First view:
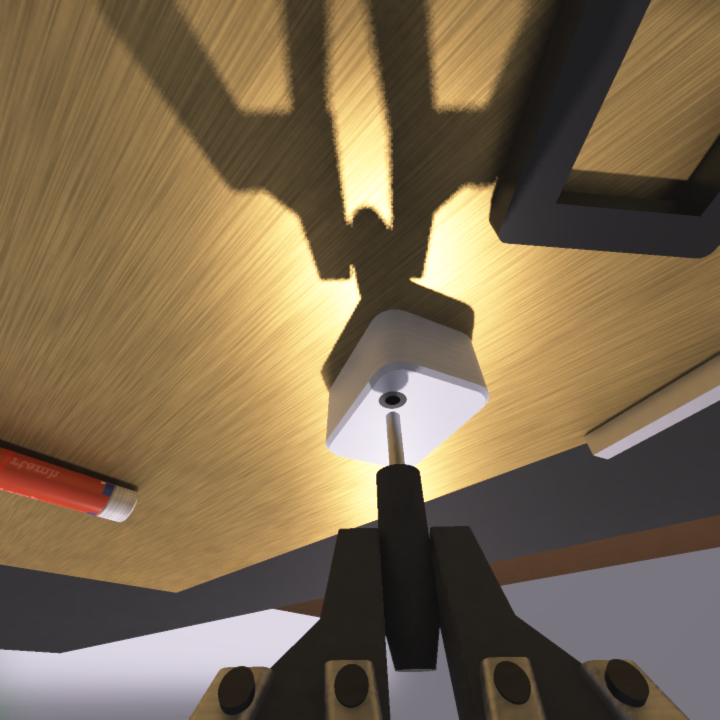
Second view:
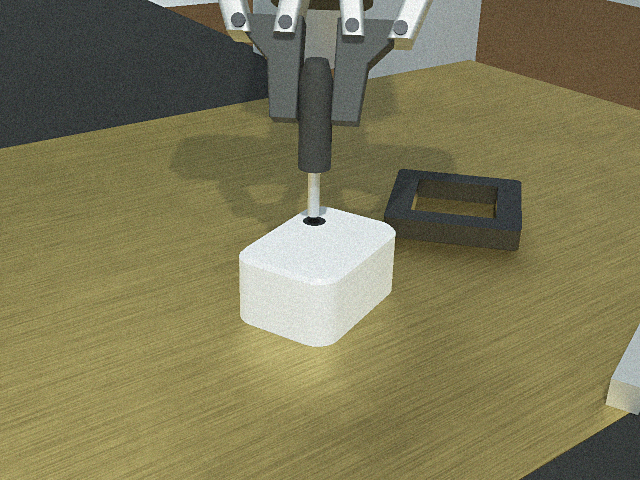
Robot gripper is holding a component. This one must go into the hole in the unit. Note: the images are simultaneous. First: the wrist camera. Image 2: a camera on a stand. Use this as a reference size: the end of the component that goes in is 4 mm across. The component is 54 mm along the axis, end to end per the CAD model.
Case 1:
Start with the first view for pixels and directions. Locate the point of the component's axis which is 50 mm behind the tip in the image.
[412, 640]
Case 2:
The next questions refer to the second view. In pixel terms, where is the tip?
[313, 216]
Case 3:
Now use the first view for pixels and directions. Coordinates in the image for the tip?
[392, 414]
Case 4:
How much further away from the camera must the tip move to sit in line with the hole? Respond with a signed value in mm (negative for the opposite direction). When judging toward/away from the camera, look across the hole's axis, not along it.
-2.6
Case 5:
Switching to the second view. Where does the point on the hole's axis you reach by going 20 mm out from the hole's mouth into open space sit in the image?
[315, 167]
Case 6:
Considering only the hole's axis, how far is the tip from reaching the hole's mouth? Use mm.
3.0 mm
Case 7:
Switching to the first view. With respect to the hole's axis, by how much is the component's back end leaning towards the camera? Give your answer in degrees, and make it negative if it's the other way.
0
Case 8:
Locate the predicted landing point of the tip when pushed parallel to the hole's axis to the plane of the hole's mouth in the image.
[391, 405]
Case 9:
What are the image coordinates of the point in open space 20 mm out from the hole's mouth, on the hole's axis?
[398, 465]
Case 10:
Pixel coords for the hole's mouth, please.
[392, 400]
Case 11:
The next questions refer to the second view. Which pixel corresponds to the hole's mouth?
[314, 221]
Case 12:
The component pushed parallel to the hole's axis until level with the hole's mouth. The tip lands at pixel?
[313, 224]
